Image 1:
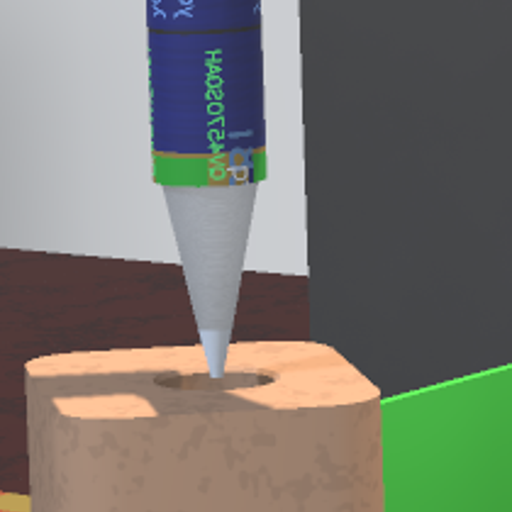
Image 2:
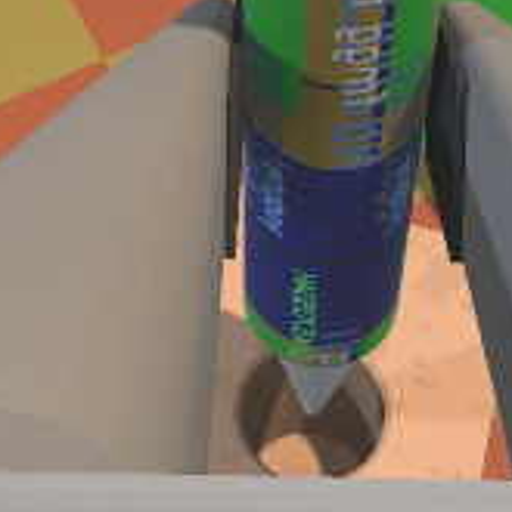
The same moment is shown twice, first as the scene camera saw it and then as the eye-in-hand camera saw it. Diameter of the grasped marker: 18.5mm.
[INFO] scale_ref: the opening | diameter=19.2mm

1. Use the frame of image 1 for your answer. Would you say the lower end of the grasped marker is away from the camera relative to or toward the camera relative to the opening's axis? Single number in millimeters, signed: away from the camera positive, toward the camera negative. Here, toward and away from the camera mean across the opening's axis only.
0
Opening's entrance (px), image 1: (216, 378)
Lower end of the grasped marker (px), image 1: (216, 377)
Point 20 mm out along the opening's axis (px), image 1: (212, 256)
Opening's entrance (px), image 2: (312, 408)
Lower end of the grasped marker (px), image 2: (312, 408)
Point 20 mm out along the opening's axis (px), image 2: (317, 340)
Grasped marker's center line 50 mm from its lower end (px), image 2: (326, 219)
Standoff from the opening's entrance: 0 mm
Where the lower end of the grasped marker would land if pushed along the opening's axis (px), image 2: (312, 408)
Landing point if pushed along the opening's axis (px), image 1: (216, 378)
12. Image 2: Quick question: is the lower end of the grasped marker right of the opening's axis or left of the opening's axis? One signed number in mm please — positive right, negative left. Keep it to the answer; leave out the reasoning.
0
